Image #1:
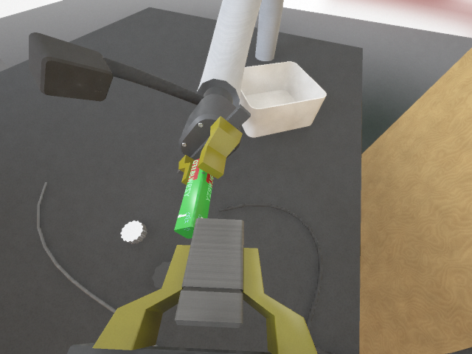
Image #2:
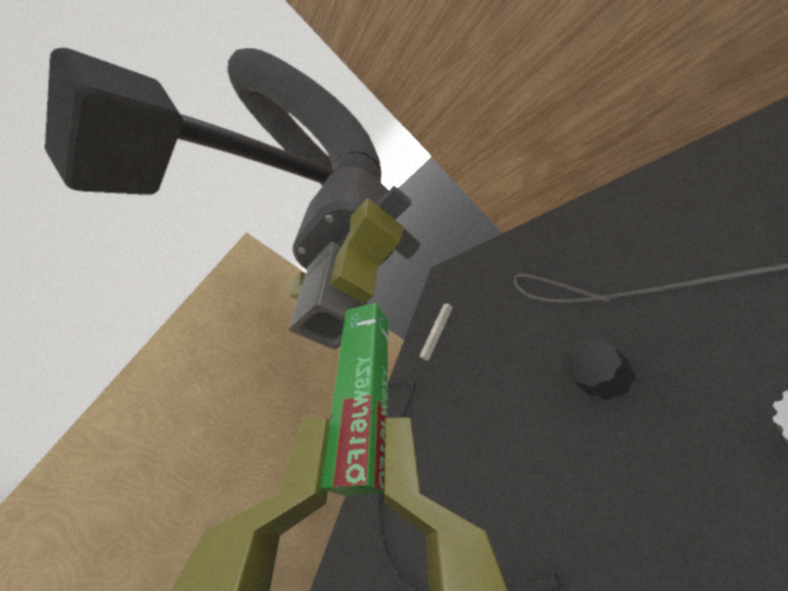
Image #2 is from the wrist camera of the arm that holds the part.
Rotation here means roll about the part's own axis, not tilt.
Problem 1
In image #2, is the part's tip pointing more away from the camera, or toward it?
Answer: away
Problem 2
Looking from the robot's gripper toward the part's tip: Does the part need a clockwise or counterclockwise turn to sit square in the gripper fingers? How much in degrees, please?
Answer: 22.4 degrees clockwise
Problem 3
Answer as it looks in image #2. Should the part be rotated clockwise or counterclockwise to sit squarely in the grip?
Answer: clockwise
